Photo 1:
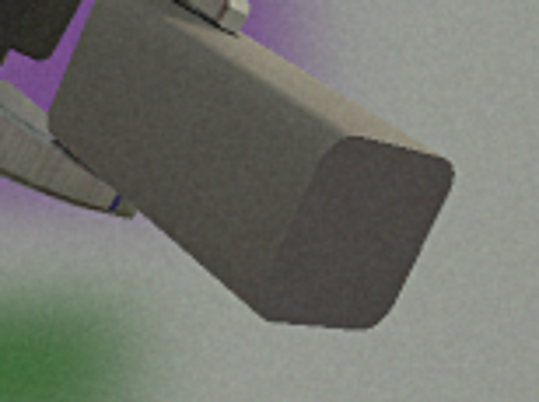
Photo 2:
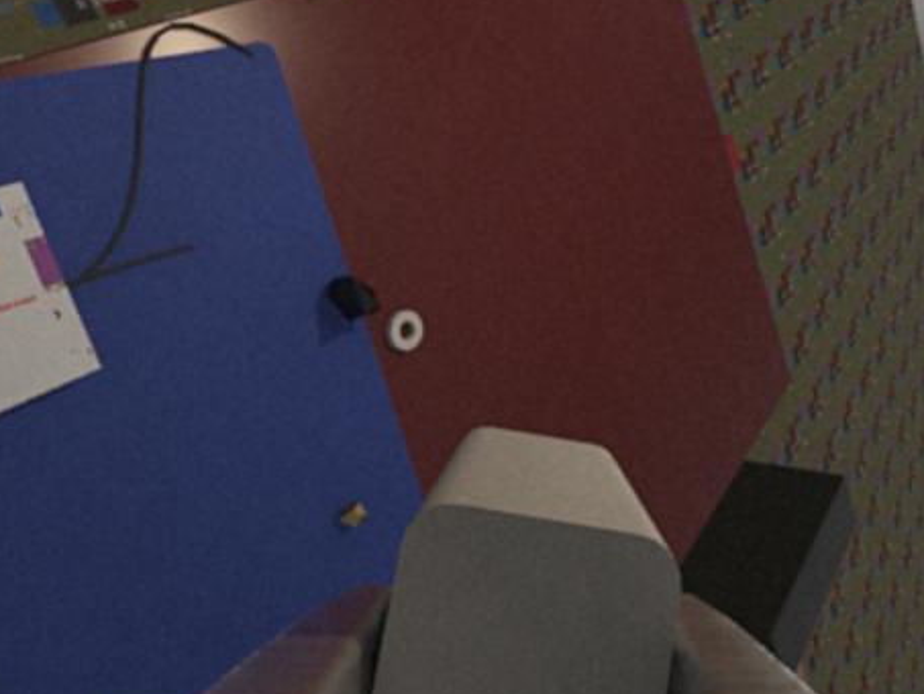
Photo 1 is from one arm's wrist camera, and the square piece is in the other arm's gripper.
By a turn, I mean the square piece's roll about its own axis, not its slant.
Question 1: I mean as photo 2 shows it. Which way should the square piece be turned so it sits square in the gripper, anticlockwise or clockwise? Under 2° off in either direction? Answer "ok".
anticlockwise
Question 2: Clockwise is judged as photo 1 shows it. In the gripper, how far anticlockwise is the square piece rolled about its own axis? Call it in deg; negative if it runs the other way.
8
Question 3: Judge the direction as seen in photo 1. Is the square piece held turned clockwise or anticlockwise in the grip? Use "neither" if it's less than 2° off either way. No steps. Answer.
anticlockwise
